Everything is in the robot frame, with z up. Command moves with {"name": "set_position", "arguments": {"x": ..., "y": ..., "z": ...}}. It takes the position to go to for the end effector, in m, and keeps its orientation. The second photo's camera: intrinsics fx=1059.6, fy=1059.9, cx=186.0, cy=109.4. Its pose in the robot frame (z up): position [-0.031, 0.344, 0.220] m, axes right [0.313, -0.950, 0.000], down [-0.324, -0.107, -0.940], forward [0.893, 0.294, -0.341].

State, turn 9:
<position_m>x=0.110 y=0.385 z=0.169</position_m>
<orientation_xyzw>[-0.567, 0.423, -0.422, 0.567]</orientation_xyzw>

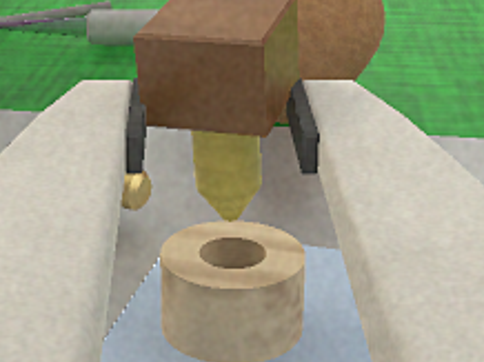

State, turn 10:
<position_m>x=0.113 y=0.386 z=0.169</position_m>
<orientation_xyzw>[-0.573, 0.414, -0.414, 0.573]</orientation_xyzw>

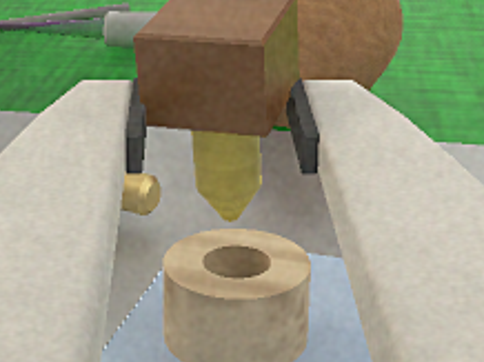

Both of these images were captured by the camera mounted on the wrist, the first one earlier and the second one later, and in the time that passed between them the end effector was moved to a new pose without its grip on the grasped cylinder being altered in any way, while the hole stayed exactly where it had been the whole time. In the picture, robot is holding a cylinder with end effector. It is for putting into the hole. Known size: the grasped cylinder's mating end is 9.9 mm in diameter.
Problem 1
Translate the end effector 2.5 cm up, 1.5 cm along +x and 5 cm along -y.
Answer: {"name": "set_position", "arguments": {"x": 0.128, "y": 0.336, "z": 0.194}}
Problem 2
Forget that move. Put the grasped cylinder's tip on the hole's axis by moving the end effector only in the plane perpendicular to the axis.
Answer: {"name": "set_position", "arguments": {"x": 0.119, "y": 0.387, "z": 0.169}}
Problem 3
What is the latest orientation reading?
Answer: [-0.573, 0.414, -0.414, 0.573]
